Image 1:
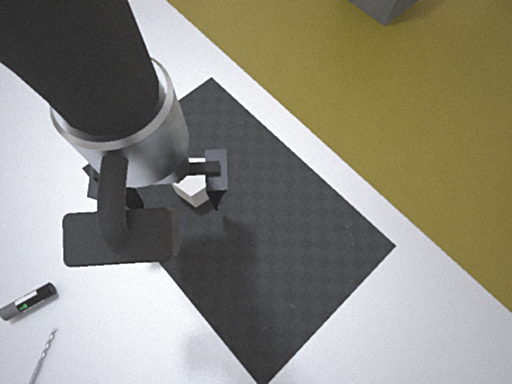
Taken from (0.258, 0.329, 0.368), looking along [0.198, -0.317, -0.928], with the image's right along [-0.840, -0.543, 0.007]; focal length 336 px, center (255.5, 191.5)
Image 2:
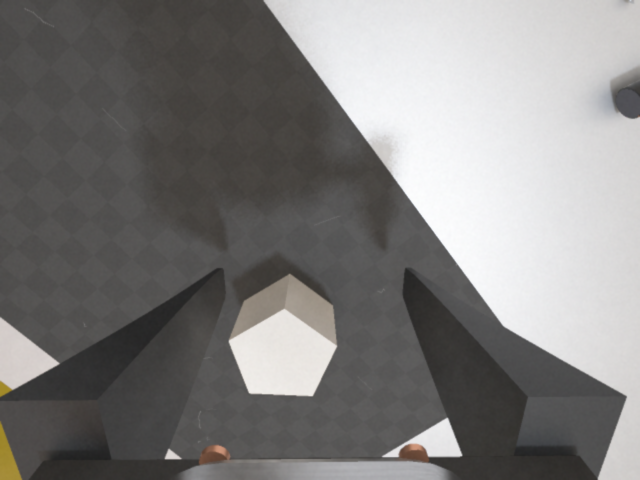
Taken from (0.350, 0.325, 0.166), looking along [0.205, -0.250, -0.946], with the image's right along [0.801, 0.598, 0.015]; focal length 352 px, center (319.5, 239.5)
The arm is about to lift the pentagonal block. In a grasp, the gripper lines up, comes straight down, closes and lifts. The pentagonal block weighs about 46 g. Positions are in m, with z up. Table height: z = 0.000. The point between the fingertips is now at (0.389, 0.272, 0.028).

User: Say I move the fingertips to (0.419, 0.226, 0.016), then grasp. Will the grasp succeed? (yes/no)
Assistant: yes

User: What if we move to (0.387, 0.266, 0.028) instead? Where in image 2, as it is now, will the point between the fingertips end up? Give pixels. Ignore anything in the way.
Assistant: (303, 288)

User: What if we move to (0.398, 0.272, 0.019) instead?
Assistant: (330, 283)

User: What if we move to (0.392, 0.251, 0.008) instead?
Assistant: (295, 297)

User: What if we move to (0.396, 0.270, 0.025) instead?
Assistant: (325, 289)

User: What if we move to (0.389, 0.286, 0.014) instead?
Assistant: (332, 245)
